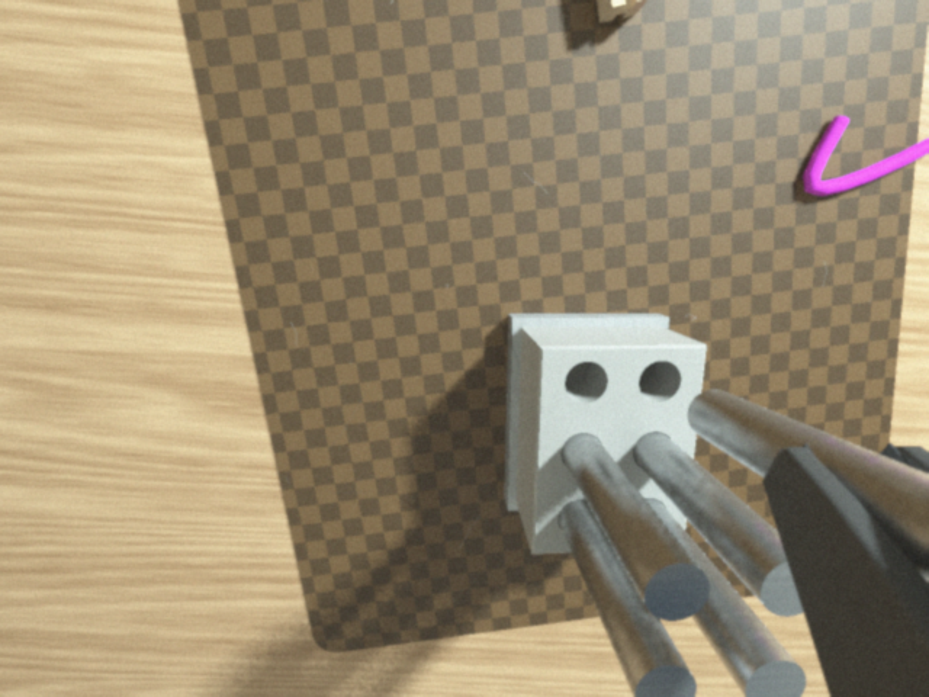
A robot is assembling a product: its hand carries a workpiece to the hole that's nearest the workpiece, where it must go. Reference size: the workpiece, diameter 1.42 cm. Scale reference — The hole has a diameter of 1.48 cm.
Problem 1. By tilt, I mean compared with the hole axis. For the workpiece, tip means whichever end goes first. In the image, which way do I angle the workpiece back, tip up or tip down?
Tip up
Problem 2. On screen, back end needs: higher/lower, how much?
Lower, 6.1°
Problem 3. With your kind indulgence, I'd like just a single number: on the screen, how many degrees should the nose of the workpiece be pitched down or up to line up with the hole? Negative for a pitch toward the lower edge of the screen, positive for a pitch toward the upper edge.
+6.1°
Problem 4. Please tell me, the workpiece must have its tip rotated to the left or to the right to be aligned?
To the left.
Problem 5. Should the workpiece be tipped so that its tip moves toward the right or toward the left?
Its tip should move toward the left.
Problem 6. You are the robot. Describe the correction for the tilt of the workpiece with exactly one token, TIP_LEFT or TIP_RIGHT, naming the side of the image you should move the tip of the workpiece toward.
TIP_LEFT
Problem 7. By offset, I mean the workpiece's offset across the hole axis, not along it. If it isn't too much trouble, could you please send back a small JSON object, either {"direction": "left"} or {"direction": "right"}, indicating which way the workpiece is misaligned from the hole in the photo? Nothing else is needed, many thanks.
{"direction": "right"}
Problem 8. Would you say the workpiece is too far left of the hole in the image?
No
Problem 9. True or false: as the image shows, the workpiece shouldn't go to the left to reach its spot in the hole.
False
